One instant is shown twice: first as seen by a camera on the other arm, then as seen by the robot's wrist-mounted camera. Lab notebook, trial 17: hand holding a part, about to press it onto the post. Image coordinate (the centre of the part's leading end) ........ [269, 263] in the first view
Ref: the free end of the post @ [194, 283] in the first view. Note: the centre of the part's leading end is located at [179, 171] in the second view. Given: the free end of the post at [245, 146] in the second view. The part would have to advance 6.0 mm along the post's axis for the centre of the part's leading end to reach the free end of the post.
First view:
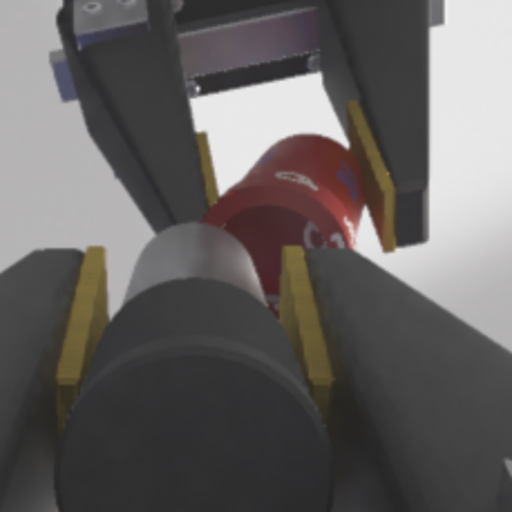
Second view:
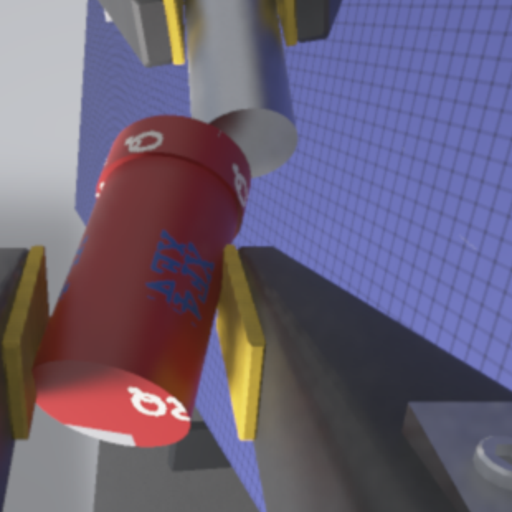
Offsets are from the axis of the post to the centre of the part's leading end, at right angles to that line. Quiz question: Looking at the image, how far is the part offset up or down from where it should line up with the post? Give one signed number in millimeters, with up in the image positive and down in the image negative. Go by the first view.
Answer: +2.2 mm
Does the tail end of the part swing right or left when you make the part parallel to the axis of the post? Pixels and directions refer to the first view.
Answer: Left
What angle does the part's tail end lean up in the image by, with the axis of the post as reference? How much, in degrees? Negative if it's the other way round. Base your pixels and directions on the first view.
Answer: 7.9
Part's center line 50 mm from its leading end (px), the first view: [306, 192]
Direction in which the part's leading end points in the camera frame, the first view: [-0.25, 0.35, -0.90]
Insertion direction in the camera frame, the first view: [-0.01, 0.23, -0.97]
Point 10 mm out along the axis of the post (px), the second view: [249, 186]
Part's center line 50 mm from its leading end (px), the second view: [108, 401]
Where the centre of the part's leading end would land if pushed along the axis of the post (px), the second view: [178, 147]
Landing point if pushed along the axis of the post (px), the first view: [272, 270]
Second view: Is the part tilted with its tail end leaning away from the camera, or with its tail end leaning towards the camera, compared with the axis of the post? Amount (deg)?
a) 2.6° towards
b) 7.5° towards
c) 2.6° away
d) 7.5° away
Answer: b
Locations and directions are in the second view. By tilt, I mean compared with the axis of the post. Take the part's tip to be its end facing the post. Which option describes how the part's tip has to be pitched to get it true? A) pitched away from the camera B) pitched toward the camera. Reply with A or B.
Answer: B
